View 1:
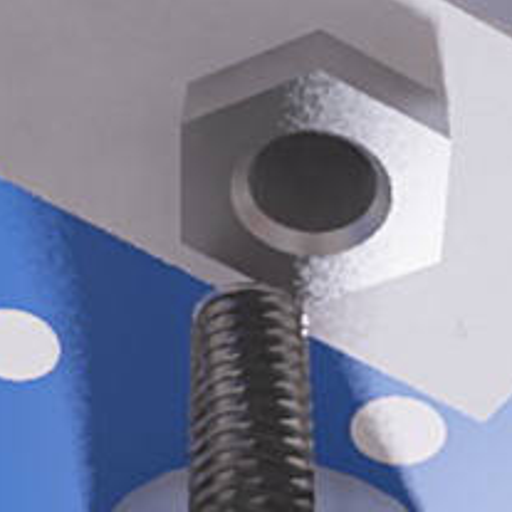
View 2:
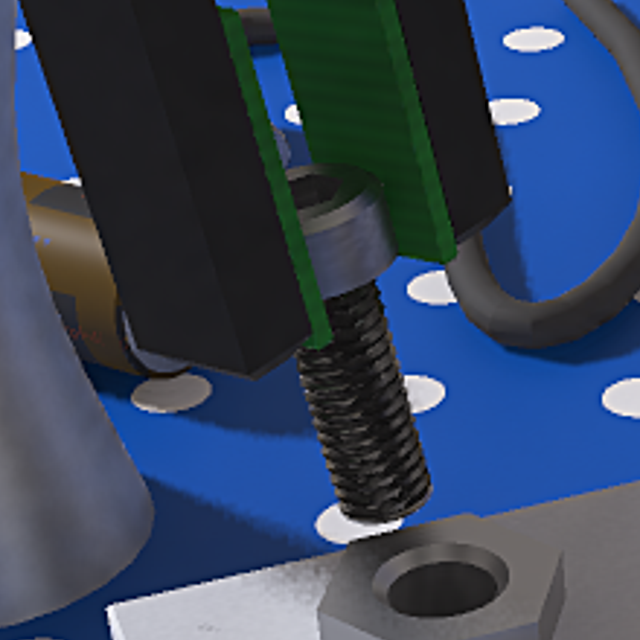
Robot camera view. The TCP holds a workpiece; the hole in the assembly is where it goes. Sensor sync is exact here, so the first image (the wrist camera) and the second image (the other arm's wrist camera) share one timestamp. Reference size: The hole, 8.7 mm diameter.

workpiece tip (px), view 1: (249,316)
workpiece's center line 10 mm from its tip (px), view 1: (250,447)
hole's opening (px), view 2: (440,579)
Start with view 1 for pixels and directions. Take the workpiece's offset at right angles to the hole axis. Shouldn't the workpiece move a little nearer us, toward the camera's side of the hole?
Yes
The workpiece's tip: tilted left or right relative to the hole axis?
left
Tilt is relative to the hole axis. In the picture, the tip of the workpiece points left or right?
left
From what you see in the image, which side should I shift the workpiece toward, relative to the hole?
The right
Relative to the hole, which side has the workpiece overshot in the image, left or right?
Left
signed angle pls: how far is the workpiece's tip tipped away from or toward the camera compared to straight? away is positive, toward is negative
-7°
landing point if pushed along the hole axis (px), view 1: (251,294)
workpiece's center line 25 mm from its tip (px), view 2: (306,219)
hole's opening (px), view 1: (311,193)
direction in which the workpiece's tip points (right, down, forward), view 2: [0.18, 0.81, 0.56]
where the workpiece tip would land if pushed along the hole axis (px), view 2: (390,523)
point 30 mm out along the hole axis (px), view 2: (401,229)
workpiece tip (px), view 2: (387,500)
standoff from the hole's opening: 2.1 mm
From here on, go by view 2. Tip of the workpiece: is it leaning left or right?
Right.
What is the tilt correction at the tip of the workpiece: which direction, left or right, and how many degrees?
Left, 8°
